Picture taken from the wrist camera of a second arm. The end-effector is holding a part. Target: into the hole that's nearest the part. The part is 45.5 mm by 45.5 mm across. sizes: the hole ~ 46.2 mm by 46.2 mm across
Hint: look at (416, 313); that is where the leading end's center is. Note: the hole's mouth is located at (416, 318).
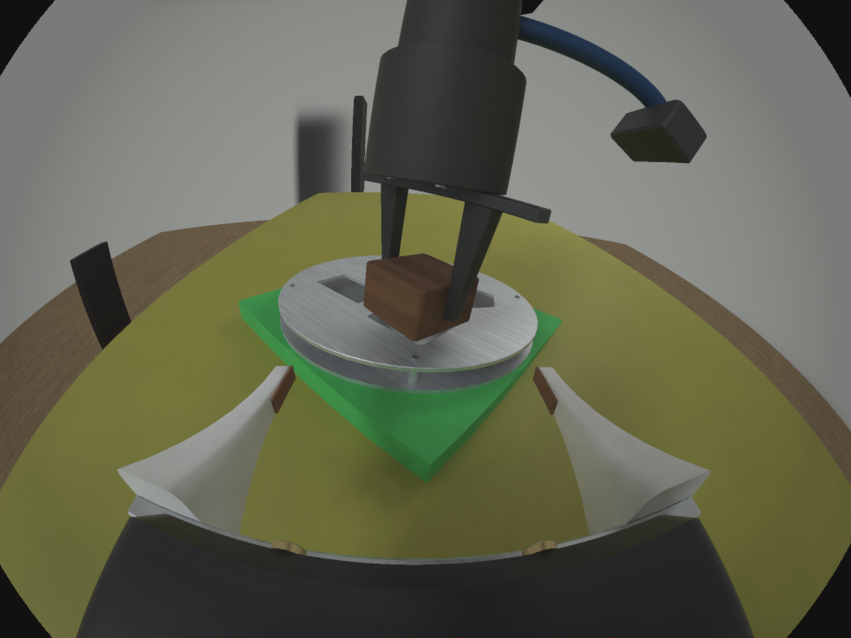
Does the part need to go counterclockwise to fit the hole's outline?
Yes
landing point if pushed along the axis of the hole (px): (414, 332)
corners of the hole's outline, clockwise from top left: (365, 316), (412, 298), (464, 321), (421, 346)
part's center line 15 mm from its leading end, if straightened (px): (419, 289)
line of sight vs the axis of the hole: 63°
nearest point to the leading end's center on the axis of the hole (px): (418, 301)
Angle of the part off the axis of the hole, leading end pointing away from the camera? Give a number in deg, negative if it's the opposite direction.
+1
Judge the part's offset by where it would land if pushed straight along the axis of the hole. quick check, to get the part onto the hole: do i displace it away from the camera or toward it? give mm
away from the camera, 18.3 mm
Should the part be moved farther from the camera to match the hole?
Yes
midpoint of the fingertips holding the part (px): (416, 299)
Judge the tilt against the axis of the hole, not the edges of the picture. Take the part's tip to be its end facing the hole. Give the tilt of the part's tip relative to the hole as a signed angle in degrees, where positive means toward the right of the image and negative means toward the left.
-2°
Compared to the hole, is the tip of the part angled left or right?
Left.
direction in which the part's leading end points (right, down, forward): [-0.14, 0.87, 0.48]
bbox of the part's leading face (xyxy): [363, 292, 469, 342]
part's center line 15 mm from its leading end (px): (420, 289)
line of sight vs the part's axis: 63°
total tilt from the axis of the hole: 2°
